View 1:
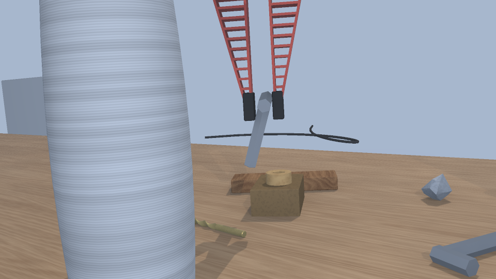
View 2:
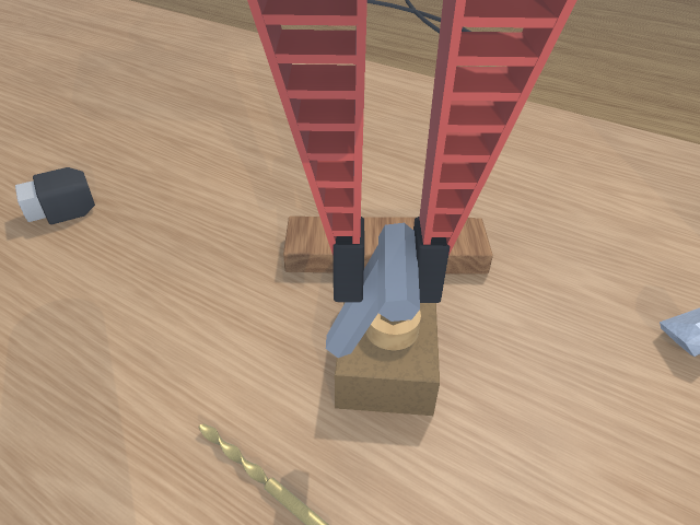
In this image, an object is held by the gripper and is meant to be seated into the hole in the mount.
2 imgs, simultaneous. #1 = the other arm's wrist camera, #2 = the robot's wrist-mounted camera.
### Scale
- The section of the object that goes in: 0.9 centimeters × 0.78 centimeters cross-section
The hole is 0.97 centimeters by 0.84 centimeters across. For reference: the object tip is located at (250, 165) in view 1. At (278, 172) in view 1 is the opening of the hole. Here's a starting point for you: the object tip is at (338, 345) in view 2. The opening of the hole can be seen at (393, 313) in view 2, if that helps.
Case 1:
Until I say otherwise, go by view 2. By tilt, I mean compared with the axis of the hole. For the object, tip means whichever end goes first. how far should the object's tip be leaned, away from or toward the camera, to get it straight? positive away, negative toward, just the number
-10.5°

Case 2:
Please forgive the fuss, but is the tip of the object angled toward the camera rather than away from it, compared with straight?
No

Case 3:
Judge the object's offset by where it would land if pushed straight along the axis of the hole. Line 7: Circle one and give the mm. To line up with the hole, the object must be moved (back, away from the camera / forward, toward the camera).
Back, away from the camera, 23 mm

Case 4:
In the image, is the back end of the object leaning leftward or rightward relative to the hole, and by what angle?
Rightward, 17.6°

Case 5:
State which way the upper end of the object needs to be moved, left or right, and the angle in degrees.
Left, 17.6 degrees
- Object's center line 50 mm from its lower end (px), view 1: (266, 96)
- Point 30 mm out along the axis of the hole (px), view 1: (276, 131)
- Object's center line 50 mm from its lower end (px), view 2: (401, 243)
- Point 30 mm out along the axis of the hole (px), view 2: (399, 245)
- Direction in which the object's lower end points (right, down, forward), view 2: [-0.30, 0.57, 0.76]
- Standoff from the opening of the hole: 10 mm
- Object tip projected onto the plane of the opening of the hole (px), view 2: (338, 365)
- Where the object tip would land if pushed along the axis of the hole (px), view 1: (250, 179)

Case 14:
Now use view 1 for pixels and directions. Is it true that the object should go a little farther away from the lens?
Yes

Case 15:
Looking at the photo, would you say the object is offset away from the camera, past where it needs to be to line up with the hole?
No
